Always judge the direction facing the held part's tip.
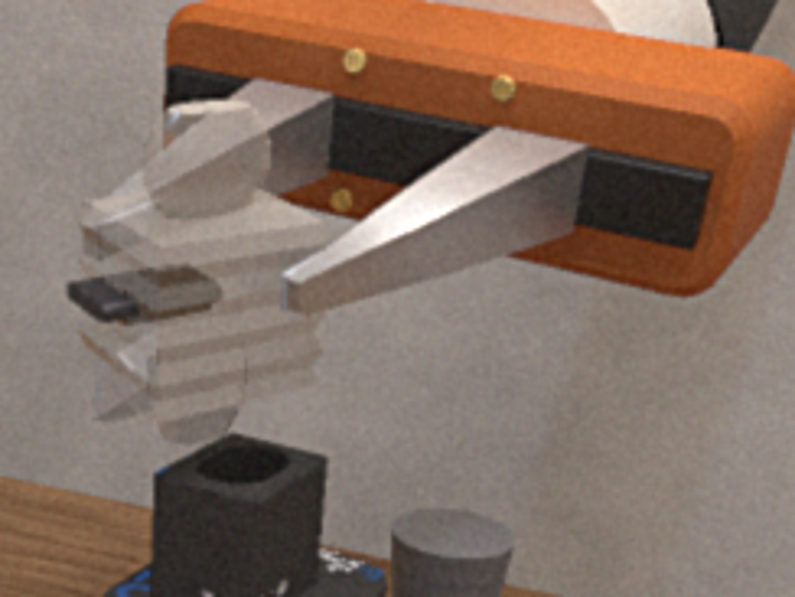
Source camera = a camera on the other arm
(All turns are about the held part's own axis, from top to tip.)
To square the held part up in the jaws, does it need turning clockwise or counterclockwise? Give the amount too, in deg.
Clockwise, 26°
